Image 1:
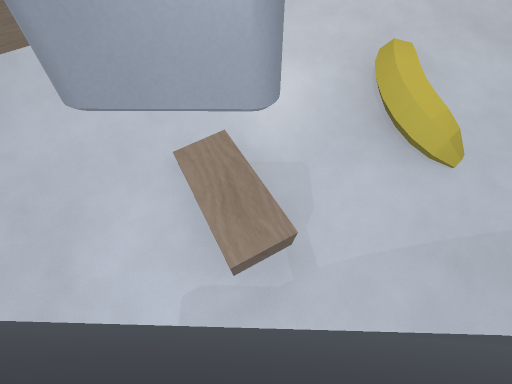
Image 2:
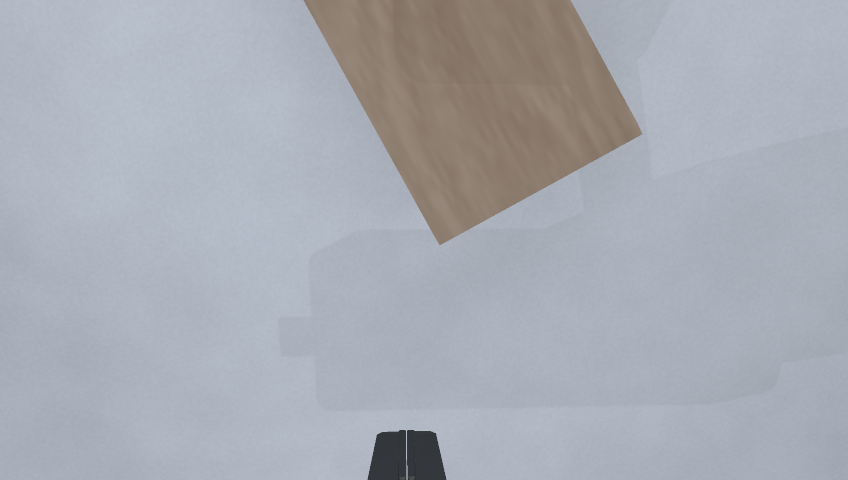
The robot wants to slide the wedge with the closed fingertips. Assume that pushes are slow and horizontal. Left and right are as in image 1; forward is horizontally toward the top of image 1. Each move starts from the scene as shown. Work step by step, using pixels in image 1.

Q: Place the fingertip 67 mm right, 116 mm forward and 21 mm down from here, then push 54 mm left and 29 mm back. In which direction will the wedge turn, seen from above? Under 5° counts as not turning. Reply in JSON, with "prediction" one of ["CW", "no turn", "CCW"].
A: Center of mass: (236, 207)
Path: (322, 168) to (243, 207)
Looking along the push, its line passes 1 mm left of the center of mass.
That leaves almost no lever to turn it.
Answer: {"prediction": "no turn"}

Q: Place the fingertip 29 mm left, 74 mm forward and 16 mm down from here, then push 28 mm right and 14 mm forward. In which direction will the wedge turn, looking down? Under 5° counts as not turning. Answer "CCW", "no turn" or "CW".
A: Center of mass: (236, 207)
Path: (175, 223) to (221, 202)
Looking along the push, its line passes 7 mm left of the center of mass.
Pushing on the left turns it clockwise.
Answer: CW

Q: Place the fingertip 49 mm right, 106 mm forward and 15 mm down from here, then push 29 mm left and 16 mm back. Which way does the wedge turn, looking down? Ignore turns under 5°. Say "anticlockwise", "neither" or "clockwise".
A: Center of mass: (236, 207)
Path: (297, 176) to (253, 198)
The line of the push goes through the center of mass.
That leaves almost no lever to turn it.
Answer: neither

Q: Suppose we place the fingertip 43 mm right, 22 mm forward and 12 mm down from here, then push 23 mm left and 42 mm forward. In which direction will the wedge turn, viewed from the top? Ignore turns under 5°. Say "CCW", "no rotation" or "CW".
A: Center of mass: (236, 207)
Path: (297, 315) to (255, 237)
The line of the push goes through the center of mass.
That leaves almost no lever to turn it.
Answer: no rotation

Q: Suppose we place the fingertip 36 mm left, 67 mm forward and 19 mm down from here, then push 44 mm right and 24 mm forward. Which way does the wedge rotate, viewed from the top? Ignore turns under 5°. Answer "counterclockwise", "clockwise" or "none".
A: Center of mass: (236, 207)
Path: (162, 236) to (235, 201)
Looking along the push, its line passes 5 mm left of the center of mass.
Pushing on the left turns it clockwise.
Answer: clockwise

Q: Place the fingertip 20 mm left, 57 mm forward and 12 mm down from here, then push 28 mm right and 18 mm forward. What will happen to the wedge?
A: Center of mass: (236, 207)
Path: (185, 249) to (234, 220)
Looking along the push, its line passes 8 mm right of the center of mass.
Pushing on the right turns it counterclockwise.
Answer: It slides, and turns counterclockwise by about 20° (seen from above).

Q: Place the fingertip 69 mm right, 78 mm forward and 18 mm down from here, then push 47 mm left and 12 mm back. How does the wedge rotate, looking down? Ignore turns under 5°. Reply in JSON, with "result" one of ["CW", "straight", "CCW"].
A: Center of mass: (236, 207)
Path: (332, 219) to (257, 237)
Looking along the push, its line passes 21 mm left of the center of mass.
Pushing on the left turns it clockwise.
Answer: {"result": "CW"}

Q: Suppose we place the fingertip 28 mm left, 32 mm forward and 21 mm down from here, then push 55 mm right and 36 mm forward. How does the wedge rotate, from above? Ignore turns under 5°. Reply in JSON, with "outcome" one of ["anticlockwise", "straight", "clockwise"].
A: Center of mass: (236, 207)
Path: (170, 297) to (266, 235)
Looking along the push, its line passes 25 mm right of the center of mass.
Pushing on the right turns it counterclockwise.
Answer: {"outcome": "anticlockwise"}
